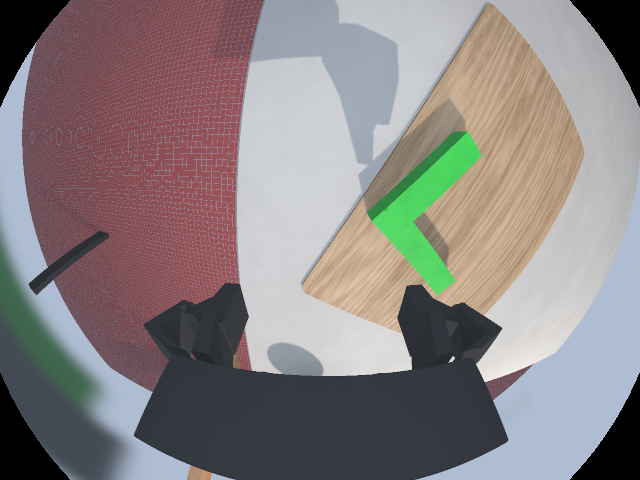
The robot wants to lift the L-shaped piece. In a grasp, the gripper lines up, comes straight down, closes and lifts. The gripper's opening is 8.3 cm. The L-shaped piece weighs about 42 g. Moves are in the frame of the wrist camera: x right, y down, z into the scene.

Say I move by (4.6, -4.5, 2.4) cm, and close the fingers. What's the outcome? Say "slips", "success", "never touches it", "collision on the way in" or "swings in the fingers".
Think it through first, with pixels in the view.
Open fingertips: (330, 219) and (449, 223)
Their height above the table: 1.0 cm
Way in: clear.
The fingers overlap it by 0.6 cm from their tips.
Width at the pads: 3.9 cm
Once gripped, the pads press on it about 20° from head-on.
Weight: about 42 g
Center of mass: (426, 218), 2.1 cm horizontally from the middle of where it's gripped
The pads can hold that.
Answer: success

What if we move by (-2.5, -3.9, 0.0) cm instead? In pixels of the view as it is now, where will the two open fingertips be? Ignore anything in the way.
(202, 229) and (357, 229)

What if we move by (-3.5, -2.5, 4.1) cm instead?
(218, 249) and (331, 251)
